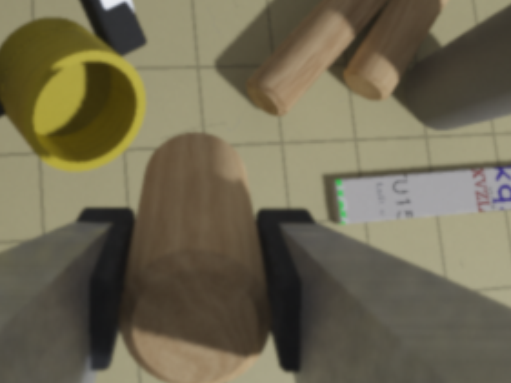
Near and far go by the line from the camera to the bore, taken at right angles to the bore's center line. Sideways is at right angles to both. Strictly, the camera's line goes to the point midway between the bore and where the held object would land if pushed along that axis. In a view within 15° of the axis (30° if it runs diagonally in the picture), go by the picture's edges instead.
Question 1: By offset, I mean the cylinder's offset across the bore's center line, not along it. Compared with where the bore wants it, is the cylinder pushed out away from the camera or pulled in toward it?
Pushed out
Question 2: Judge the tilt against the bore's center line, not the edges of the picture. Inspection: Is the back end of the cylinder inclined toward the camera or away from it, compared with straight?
The back end is inclined 27° toward the camera.
